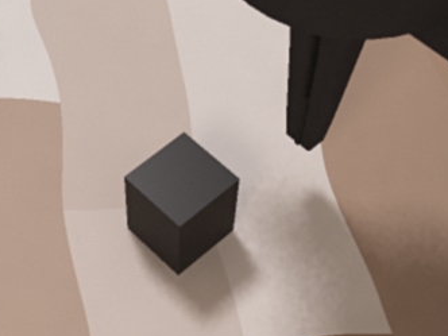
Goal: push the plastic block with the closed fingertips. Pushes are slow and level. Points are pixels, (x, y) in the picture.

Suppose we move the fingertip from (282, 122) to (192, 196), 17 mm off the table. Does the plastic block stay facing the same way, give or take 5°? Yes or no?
Yes
